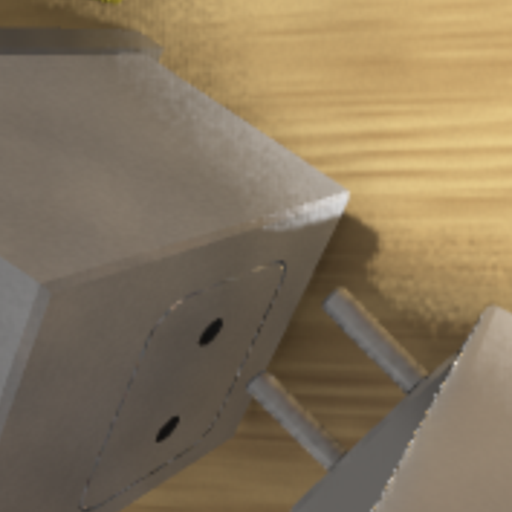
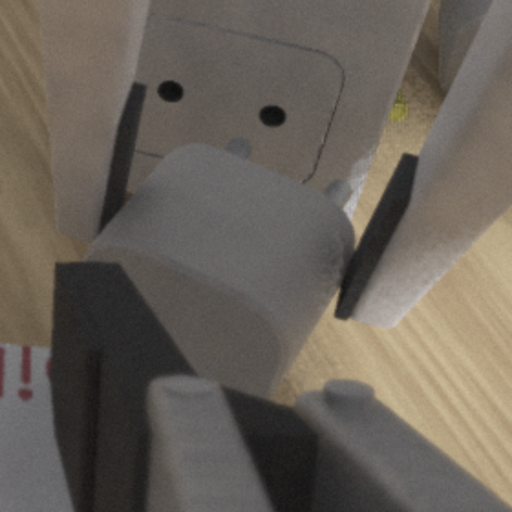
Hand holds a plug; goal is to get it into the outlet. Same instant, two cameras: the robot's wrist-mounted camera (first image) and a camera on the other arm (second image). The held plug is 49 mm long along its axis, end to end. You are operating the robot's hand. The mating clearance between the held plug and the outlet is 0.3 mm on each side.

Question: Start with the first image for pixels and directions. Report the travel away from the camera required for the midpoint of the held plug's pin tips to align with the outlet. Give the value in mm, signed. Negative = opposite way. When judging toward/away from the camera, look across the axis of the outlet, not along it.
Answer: 6.3
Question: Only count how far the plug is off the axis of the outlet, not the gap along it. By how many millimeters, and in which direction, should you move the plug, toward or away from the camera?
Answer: 6.3 mm away from the camera
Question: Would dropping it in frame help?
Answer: Yes
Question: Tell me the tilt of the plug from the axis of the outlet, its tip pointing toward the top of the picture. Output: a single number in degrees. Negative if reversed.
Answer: 11.0
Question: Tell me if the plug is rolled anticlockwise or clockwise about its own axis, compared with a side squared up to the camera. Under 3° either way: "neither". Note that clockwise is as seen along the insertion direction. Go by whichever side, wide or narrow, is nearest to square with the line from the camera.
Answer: anticlockwise
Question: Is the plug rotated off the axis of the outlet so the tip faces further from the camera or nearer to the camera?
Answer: nearer
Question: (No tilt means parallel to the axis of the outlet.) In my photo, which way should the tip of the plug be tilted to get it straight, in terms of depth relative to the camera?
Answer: Away from the camera
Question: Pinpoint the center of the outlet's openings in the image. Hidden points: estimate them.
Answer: (188, 382)
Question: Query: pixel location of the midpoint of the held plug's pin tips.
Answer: (292, 337)
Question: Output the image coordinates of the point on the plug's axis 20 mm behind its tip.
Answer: (388, 435)
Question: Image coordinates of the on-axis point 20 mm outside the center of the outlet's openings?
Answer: (299, 457)
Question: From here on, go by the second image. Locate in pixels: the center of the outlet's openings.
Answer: (221, 103)
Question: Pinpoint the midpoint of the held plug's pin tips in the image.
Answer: (290, 166)
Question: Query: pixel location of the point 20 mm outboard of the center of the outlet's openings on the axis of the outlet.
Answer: (201, 167)
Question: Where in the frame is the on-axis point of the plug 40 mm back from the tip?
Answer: (197, 296)
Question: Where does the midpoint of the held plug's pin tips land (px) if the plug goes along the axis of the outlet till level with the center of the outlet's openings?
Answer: (297, 134)
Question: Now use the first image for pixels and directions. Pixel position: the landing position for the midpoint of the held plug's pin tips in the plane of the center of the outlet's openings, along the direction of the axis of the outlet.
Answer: (235, 299)
